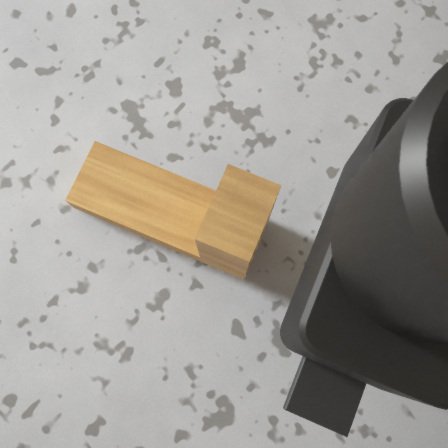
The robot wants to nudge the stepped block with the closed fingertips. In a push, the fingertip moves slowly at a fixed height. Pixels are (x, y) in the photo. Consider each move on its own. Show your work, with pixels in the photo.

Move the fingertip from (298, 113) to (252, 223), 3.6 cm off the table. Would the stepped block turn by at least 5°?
Center of mass: (196, 216)
Looking along the push, its line passes 2.5 cm left of the center of mass.
Pushing on the left turns it clockwise.
Answer: Yes

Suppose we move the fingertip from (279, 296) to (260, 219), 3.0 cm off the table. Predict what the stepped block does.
Center of mass: (196, 216)
Looking along the push, its line passes 2.7 cm right of the center of mass.
Pushing on the right turns it counterclockwise.
Answer: It slides, and turns counterclockwise by about 20° (seen from above).
